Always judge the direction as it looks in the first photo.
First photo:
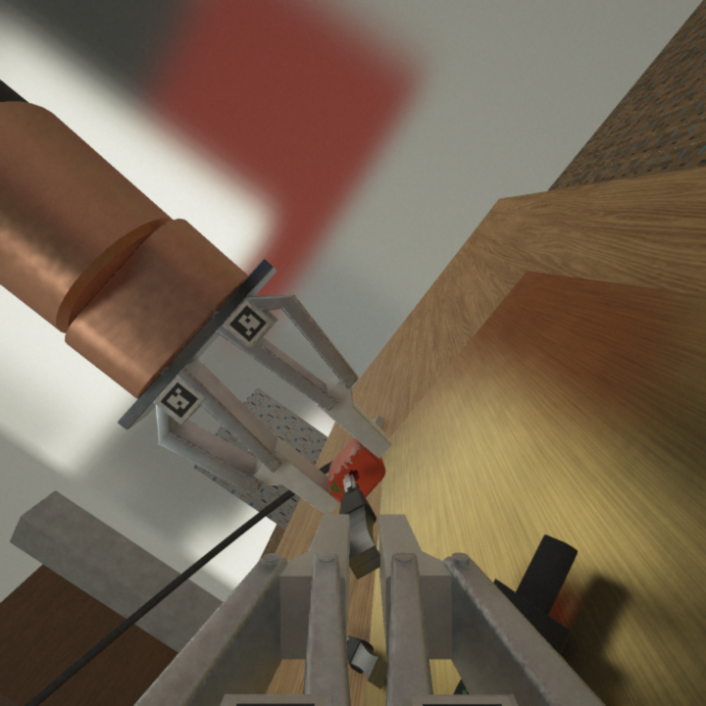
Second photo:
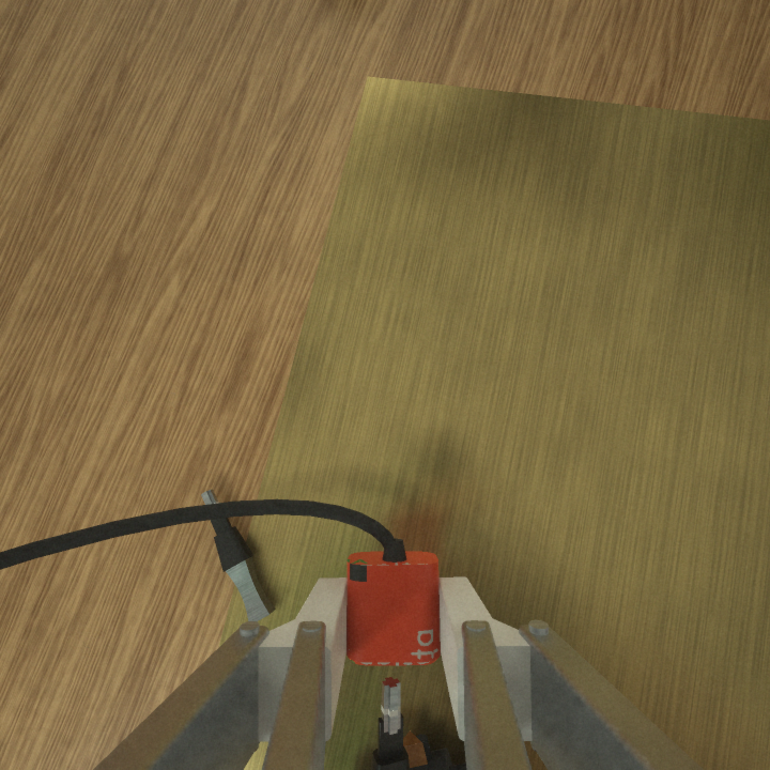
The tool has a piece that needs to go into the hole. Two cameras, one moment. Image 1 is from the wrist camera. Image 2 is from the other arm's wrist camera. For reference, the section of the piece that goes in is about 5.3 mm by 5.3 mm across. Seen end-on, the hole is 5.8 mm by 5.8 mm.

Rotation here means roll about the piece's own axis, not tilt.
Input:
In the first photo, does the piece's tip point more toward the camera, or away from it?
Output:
Away
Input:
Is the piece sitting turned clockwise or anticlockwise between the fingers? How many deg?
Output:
27 degrees anticlockwise
